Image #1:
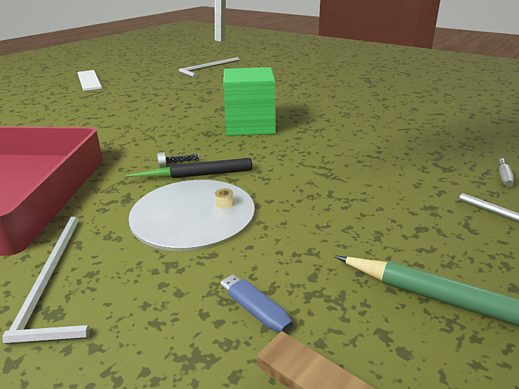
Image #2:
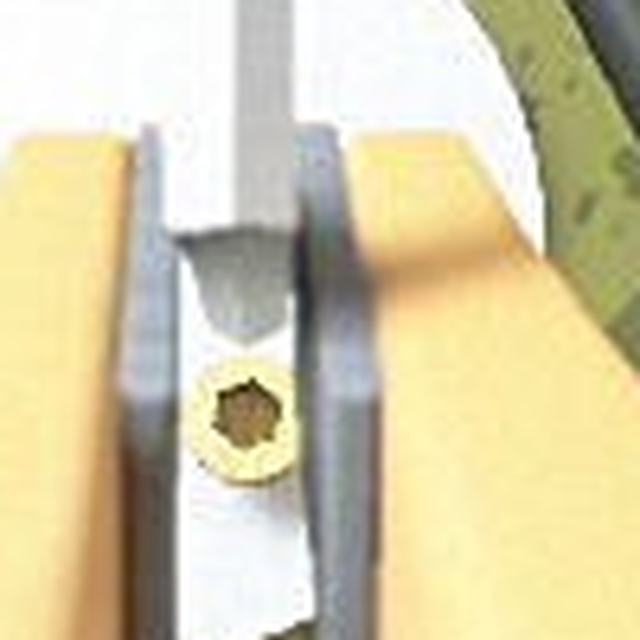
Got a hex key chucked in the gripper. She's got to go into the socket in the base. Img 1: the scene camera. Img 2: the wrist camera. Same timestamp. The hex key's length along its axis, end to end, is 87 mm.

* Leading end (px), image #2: [247, 305]

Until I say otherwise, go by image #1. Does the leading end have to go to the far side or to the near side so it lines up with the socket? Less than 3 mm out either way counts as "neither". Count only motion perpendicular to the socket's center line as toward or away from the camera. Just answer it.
neither

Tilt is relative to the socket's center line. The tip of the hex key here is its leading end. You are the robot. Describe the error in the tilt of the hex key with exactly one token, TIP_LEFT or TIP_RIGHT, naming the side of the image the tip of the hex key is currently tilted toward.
TIP_LEFT

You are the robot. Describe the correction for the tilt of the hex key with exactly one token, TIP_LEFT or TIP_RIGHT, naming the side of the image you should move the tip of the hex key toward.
TIP_RIGHT
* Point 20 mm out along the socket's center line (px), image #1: [221, 162]
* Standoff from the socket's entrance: 86.0 mm
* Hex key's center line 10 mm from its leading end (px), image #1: [220, 18]

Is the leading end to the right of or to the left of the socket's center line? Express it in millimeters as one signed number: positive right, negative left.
3.3

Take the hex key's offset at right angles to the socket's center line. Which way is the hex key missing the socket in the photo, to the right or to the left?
It's missing it to the right.
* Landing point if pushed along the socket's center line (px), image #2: [239, 460]
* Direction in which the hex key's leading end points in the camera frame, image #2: [0.02, 0.08, 1.00]
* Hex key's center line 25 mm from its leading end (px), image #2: [244, 275]
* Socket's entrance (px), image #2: [247, 414]
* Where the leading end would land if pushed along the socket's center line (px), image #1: [229, 194]
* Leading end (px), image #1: [219, 40]
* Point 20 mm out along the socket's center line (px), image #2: [249, 383]
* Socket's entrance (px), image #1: [223, 192]

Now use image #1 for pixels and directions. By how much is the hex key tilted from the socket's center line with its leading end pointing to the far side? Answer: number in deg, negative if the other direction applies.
3
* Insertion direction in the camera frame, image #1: [0.02, 0.86, 0.51]

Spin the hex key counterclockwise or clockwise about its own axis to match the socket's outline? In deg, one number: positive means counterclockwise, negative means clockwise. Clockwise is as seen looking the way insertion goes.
-10
